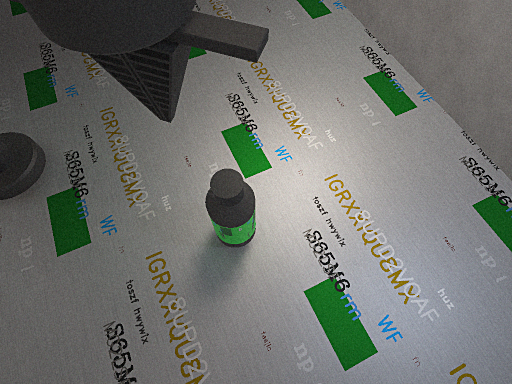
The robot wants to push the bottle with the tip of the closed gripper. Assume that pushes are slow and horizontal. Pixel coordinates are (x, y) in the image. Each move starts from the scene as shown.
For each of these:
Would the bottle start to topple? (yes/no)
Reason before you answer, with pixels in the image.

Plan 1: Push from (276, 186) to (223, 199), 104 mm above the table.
Center of mass: (232, 212)
The push is 104 mm up, and the edge of the base is 23 mm past the center of mass.
Tipping takes table friction over about 0.2, and most tables have more.
Answer: yes

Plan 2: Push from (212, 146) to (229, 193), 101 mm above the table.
Center of mass: (232, 212)
The push is 101 mm up, and the edge of the base is 23 mm past the center of mass.
Tipping takes table friction over about 0.2, and most tables have more.
Answer: yes
